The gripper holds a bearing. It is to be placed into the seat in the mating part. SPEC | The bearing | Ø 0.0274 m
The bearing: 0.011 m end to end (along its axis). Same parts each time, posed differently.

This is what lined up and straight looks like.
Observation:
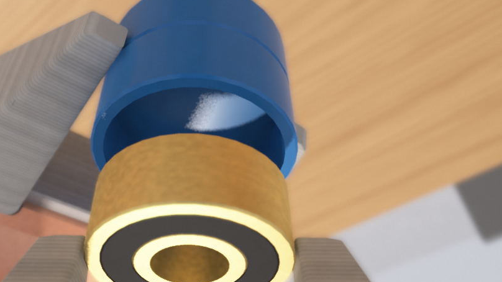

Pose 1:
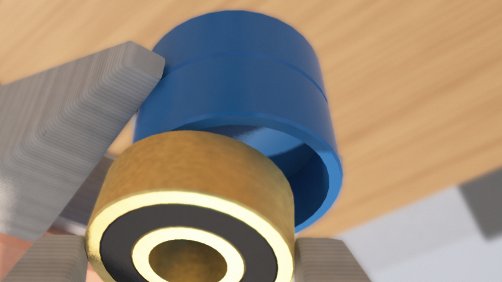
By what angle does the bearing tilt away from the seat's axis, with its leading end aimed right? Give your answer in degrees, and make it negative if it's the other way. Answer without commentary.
6

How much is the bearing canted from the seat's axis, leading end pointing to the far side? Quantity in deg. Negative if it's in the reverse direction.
7
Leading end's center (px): (198, 204)
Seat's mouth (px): (233, 191)
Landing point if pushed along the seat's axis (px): (198, 189)

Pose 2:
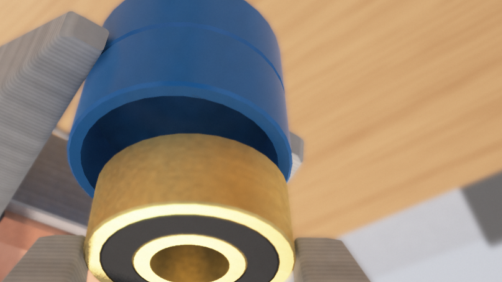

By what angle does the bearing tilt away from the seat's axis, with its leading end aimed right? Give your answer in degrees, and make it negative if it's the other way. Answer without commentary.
-1

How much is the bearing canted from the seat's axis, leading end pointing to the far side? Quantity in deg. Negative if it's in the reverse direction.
0
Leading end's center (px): (192, 200)
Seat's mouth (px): (179, 170)
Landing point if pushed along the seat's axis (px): (193, 185)

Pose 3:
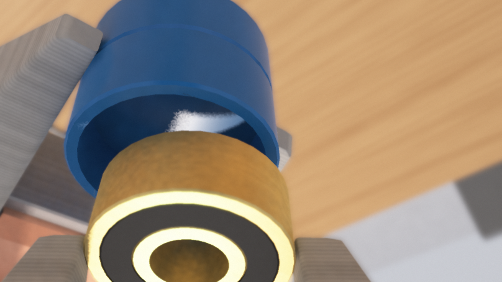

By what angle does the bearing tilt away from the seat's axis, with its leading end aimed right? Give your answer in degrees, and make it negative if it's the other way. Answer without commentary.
2

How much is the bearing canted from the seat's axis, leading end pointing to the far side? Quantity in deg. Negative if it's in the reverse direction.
7
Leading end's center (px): (194, 204)
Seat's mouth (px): (172, 165)
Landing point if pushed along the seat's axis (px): (195, 175)

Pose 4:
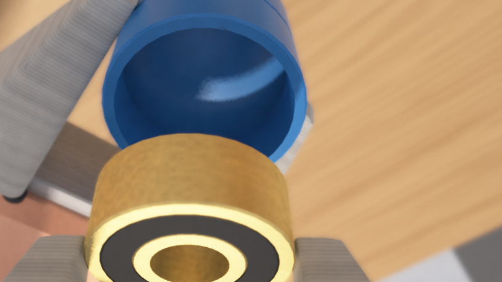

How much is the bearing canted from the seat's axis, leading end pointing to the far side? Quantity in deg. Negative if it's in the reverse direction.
-9
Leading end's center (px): (192, 200)
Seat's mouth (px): (204, 112)
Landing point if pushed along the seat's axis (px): (195, 144)

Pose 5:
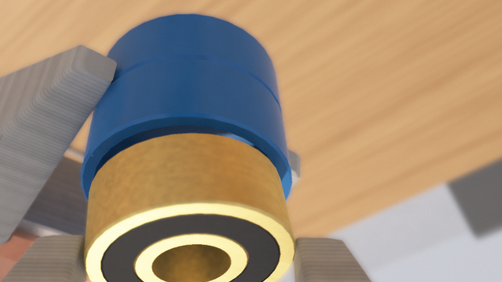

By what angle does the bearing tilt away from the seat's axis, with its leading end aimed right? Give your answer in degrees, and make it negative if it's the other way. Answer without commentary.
-5

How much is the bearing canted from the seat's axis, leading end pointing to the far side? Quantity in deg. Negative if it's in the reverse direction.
0
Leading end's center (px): (186, 200)
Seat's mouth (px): (186, 191)
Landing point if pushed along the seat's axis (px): (186, 182)

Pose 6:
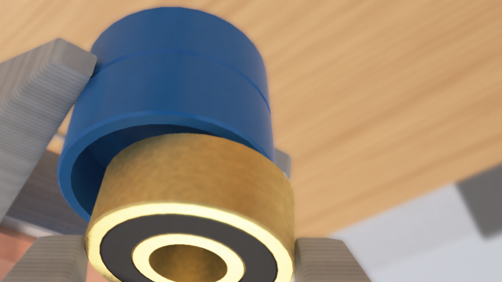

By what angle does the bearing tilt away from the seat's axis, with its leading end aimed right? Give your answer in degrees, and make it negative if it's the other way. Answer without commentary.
6

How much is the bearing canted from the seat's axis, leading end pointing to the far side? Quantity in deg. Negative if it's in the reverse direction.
0
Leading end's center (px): (197, 200)
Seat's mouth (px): (168, 192)
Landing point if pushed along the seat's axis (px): (198, 192)

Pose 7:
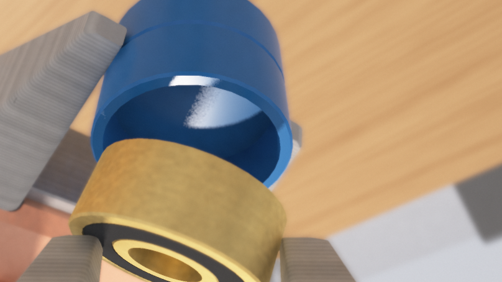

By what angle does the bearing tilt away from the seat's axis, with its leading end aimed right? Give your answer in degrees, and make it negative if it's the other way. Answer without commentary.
17

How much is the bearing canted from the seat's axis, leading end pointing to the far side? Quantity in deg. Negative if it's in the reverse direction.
-13
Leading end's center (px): (191, 196)
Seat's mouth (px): (191, 153)
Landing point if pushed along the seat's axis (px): (194, 142)
